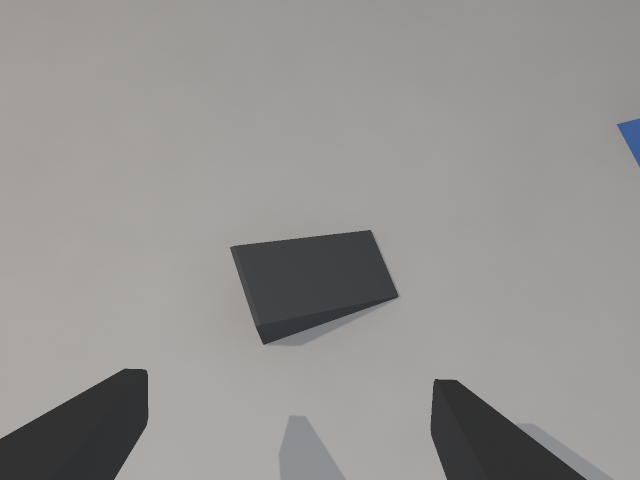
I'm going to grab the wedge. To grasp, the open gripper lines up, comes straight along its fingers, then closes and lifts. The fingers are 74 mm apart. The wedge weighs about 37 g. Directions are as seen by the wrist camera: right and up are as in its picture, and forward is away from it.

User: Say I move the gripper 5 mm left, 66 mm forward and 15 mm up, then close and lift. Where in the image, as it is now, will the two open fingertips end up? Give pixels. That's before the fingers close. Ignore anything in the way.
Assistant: (188, 308) and (384, 314)

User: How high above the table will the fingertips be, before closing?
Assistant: 32 mm

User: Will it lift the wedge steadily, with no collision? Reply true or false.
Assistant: false

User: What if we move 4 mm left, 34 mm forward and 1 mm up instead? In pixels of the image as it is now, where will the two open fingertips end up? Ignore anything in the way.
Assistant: (168, 364) and (399, 372)
